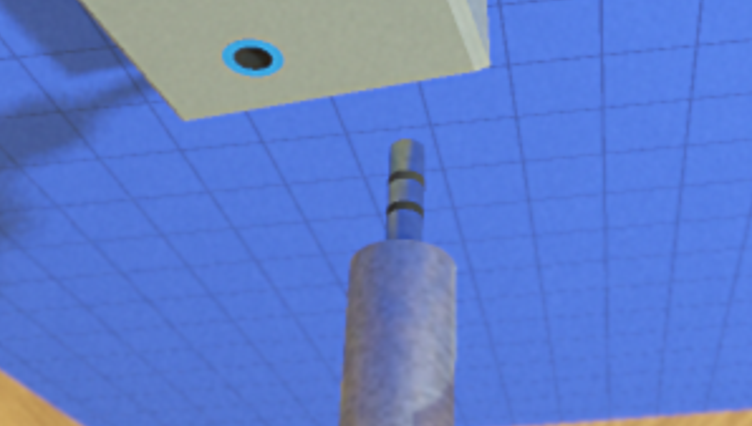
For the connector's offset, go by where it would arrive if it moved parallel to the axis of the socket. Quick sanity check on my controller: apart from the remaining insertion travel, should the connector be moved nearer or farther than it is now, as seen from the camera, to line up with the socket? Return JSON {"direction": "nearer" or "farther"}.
{"direction": "nearer"}
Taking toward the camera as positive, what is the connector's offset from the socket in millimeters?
-1.1 mm
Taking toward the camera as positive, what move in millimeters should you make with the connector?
1.1 mm
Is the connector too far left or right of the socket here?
right
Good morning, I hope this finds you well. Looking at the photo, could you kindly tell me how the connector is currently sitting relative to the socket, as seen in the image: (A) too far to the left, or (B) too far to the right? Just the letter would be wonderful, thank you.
B
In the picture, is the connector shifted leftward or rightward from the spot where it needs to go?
It's shifted rightward.
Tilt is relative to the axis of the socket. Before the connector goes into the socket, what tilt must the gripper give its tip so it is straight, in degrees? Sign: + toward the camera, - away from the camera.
+6°
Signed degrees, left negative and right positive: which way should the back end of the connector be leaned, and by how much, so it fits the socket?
+3°
